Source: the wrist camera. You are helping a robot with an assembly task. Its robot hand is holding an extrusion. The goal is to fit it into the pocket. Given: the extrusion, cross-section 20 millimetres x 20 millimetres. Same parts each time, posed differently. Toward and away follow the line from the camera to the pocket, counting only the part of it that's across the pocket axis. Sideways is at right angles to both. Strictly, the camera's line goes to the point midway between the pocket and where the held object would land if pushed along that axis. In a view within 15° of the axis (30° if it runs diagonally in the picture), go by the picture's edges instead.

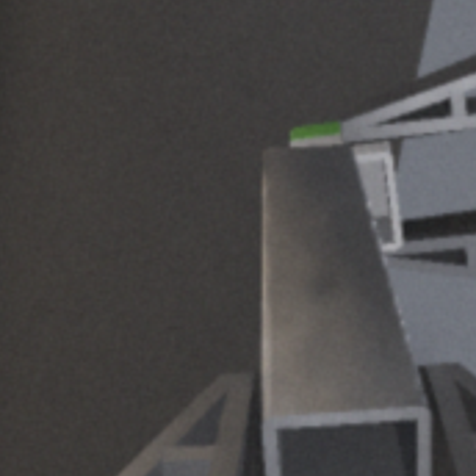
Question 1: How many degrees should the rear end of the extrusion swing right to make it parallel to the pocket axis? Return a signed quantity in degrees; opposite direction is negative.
-2

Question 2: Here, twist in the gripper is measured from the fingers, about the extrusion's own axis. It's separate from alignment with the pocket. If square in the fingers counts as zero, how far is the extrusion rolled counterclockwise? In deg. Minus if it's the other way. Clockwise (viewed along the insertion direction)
0

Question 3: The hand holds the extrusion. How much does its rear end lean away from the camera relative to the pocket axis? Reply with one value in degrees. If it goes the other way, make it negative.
0

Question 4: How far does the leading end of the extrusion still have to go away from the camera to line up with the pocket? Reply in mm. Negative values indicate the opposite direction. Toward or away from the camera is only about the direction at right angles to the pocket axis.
5.5

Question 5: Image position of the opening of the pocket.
(345, 207)

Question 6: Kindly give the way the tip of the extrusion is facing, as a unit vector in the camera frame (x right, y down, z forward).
[-0.09, -0.35, 0.93]

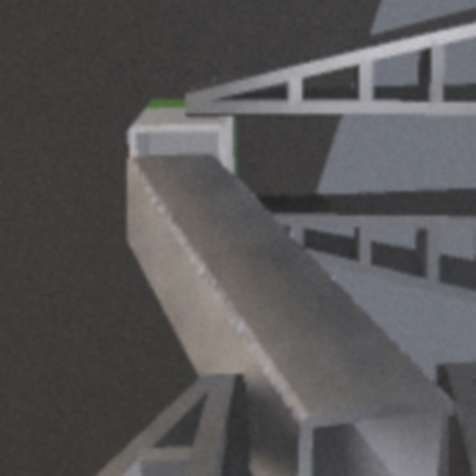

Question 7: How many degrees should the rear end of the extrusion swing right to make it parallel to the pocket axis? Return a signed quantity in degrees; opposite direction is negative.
-17

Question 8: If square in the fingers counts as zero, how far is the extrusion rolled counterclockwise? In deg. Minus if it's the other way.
-6

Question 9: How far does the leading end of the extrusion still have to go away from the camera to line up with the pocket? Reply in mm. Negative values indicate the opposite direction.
1.5

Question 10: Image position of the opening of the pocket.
(178, 172)

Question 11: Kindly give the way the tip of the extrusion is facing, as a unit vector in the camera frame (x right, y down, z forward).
[-0.36, -0.33, 0.87]

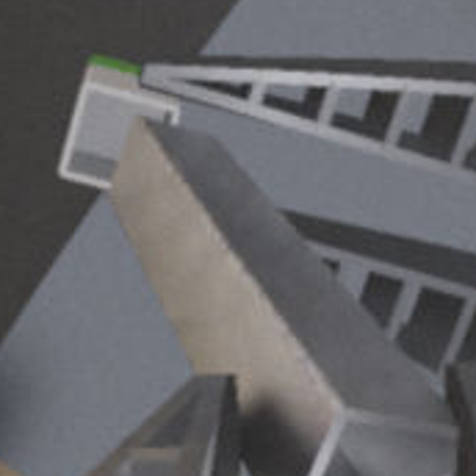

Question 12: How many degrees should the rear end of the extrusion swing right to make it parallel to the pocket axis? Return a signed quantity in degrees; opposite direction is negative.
-11

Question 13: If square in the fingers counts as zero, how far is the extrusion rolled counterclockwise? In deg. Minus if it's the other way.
-26

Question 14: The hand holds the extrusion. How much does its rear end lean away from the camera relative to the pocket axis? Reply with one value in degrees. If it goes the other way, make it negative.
2

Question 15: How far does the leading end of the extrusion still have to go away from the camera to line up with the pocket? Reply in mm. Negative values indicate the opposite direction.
-1.1

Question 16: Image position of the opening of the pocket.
(119, 141)

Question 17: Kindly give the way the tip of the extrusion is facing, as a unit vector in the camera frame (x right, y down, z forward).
[-0.38, -0.39, 0.84]

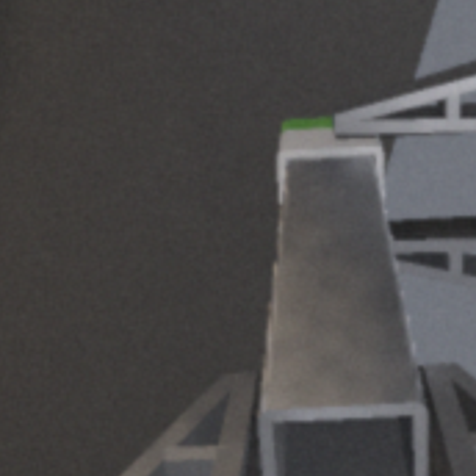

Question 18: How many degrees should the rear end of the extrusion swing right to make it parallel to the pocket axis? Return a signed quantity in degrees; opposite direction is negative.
0

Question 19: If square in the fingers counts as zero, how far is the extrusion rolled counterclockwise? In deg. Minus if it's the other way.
0

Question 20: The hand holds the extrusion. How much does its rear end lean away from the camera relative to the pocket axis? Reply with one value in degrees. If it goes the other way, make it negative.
0

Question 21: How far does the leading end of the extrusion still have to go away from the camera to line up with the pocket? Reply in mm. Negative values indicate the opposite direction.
0.0

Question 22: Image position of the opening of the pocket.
(332, 199)

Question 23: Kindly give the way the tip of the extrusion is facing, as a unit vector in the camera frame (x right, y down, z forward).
[-0.04, -0.32, 0.95]
